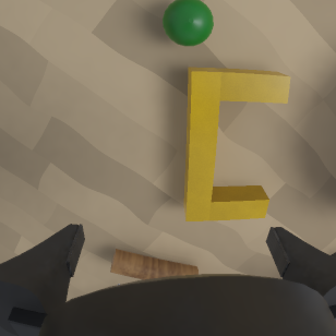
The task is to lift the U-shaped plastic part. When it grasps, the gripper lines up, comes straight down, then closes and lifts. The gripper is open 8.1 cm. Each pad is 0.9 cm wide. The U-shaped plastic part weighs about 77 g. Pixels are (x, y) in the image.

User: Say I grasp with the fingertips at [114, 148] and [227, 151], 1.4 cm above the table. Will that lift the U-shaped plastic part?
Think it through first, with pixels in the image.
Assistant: Way in: clear.
The fingers overlap it by 0.8 cm from their tips.
Width at the pads: 1.8 cm
Once gripped, the pads press on it head-on.
Weight: about 77 g
Center of mass: [220, 149], 1.6 cm horizontally from the middle of where it's gripped
The pads can hold that.
Answer: Yes
